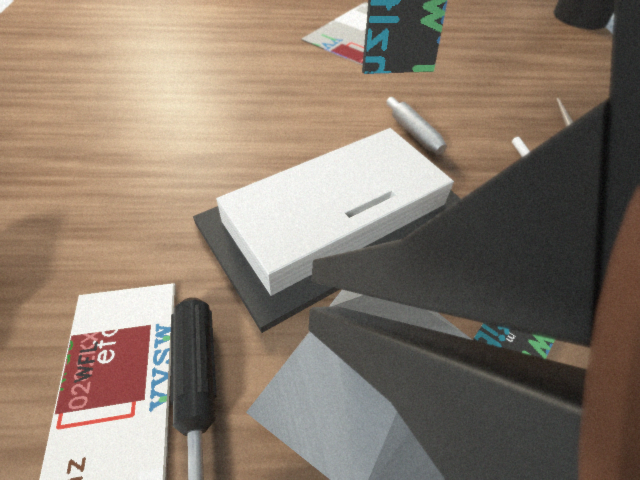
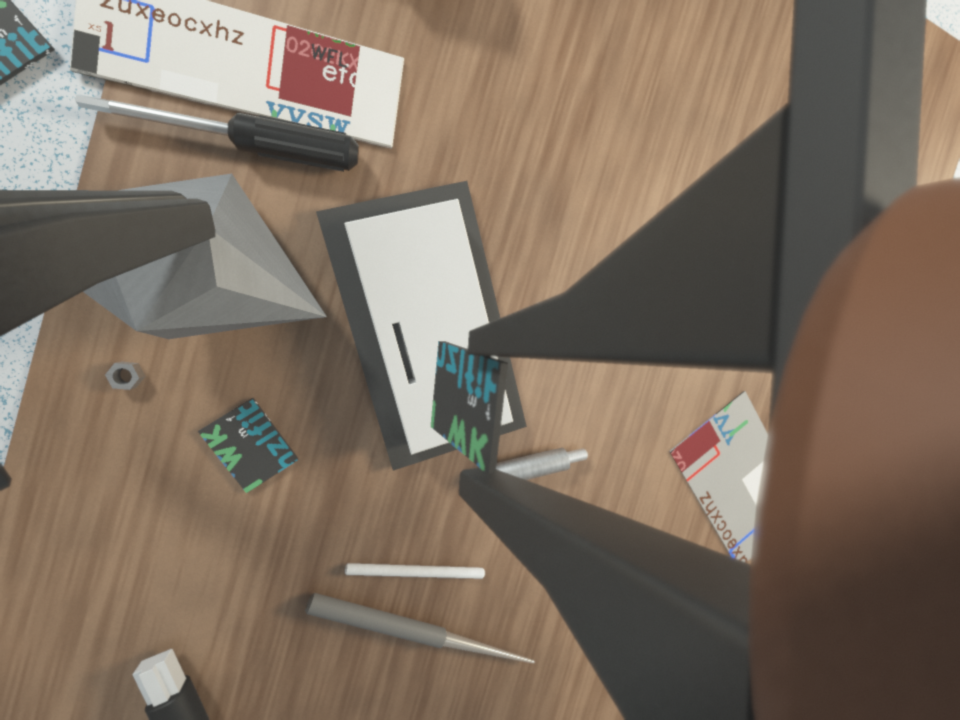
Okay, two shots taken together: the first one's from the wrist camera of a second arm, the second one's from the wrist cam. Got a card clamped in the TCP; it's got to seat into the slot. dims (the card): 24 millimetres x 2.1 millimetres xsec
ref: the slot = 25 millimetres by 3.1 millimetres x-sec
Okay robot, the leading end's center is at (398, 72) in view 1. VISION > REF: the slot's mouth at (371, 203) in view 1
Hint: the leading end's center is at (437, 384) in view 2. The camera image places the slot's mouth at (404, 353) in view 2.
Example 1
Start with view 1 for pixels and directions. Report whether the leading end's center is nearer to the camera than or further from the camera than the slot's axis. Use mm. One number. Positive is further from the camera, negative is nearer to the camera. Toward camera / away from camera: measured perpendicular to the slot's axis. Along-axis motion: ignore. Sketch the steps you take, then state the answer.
Leading end at (398, 72), slot at (371, 203)
Gap along the axis ≈ 54.6 mm
Pushed straight in, it lands at (373, 193)
Its miss has a component of 10.7 px further from the camera
Scale that way ≈ 1.7 px/mm
Offset = 10.7 / 1.7 = 6.3 mm
=> 6.3

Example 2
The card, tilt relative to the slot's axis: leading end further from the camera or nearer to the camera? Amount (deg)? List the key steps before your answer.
If it were straight, the card would be seen about 62° from end-on
It's seen about 77° from end-on
Its rear end leans 77 - 62 = 15° further from the camera, so its leading end points nearer to the camera
=> nearer, 15 degrees

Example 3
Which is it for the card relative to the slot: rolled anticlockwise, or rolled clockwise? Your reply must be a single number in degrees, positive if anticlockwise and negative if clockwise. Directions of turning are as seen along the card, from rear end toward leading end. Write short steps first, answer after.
Across its leading end, its midline runs from (362, 73) to (432, 71)
Matched to the slot, that would run from (369, 76) to (425, 68)
So it's rolled about 19° clockwise
=> -19

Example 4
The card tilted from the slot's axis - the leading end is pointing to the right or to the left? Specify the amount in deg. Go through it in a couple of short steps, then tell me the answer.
Leading end at (398, 72)
10 mm back along its center line: (403, 37)
If it were straight, that would be at (404, 40)
The difference has a component of 2.2 px to the left
At about 3.34 px/mm, that's 2.2 / 3.34 = 0.7 mm
Its rear end leans asin(0.7 / 10) = 4° that way, so its leading end points to the right
=> right, 4 degrees

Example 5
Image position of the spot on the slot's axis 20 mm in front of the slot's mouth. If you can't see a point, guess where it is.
(378, 167)

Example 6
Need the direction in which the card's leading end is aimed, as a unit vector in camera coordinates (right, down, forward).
[-0.03, 0.81, 0.59]

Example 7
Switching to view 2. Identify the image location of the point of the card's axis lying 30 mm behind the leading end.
(493, 416)

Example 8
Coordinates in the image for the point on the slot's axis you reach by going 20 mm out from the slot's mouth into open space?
(408, 359)

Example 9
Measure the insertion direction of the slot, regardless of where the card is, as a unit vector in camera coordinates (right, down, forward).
[-0.22, -0.09, 0.97]

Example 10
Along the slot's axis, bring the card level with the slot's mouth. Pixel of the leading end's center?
(417, 361)

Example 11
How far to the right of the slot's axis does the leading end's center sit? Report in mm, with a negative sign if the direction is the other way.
5.3

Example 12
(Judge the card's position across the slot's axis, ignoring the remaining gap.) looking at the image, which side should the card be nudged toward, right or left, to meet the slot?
left
